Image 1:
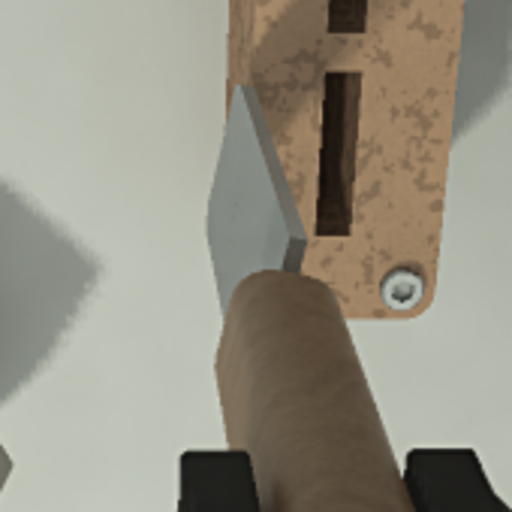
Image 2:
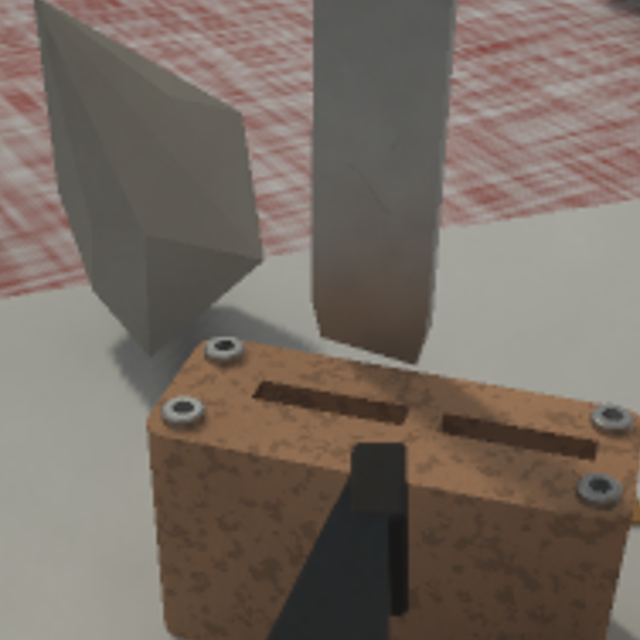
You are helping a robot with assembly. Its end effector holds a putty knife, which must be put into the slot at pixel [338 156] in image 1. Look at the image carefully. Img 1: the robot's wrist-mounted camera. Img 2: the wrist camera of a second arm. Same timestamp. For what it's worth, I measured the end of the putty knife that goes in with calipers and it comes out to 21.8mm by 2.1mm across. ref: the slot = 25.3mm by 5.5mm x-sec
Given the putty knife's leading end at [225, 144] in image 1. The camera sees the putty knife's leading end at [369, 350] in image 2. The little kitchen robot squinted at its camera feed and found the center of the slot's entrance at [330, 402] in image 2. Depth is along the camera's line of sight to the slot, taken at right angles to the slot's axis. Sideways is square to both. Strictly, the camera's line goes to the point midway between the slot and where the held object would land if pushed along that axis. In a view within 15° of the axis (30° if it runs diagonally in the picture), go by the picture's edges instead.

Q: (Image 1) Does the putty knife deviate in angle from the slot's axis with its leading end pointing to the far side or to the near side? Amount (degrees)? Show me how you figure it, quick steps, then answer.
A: Leading end at [225, 144]
50 mm back along its center line: [257, 265]
If it were straight, that would be at [257, 265]
The difference has a component of 0.0 px to the near side
At about 7.73 px/mm, that's 0.0 / 7.73 = 0.0 mm
Its back end leans asin(0.0 / 50) = 0° that way
So: 0°
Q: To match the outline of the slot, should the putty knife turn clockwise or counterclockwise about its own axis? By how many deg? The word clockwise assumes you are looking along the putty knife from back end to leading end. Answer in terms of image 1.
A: Counterclockwise, 11°
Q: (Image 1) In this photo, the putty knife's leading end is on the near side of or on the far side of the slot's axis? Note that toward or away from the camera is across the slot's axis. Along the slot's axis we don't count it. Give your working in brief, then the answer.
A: Image 1: leading end at [225, 144], slot at [338, 156]
Image 2: leading end at [369, 350], slot at [330, 402]
Let g be the gap along the axis, d the offset away from image 1's camera, and s the offset to the right in image 1
s ≈ -15.0 mm
In image 1 it looks -9.0 mm out along the axis: 0.33 g + 0.94 d + 0.09 s = -9.0
In image 2 it looks 9.2 mm out along the axis: 0.82 g - 0.07 d - 0.57 s = 9.2
Solving: g = 0.1 mm, d = -8.2 mm
So: Near side
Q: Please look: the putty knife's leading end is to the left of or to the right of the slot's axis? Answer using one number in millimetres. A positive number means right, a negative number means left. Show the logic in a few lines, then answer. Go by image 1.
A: Leading end at [225, 144], slot at [338, 156]
Gap along the axis ≈ 0.1 mm
Pushed straight in, it lands at [225, 144]
Its miss has a component of 101.9 px left
Scale that way ≈ 6.8 px/mm
Offset = 101.9 / 6.8 = 15.0 mm
So: -15.0
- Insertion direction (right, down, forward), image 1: [-0.01, -0.47, 0.88]
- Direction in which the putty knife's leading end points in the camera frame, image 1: [-0.01, -0.47, 0.88]
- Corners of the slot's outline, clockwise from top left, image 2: [261, 380], [410, 407], [402, 426], [250, 398]
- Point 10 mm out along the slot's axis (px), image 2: [332, 350]
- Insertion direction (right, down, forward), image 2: [-0.06, 0.79, 0.61]
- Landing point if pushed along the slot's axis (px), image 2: [369, 350]
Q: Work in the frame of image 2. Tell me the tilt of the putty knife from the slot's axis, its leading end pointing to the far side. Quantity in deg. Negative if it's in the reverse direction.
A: 0
